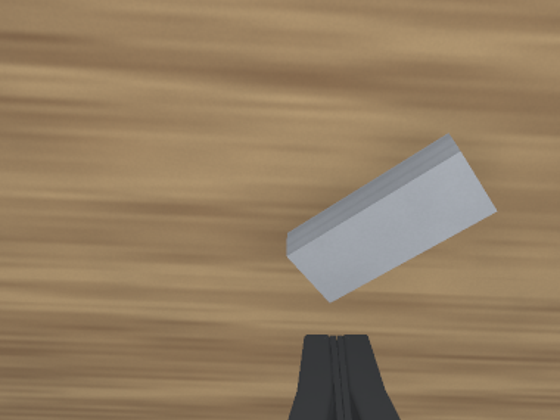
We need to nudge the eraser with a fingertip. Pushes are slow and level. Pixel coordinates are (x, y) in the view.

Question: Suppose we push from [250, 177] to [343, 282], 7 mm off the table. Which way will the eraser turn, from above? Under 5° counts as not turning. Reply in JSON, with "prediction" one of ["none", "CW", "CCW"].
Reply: {"prediction": "CCW"}
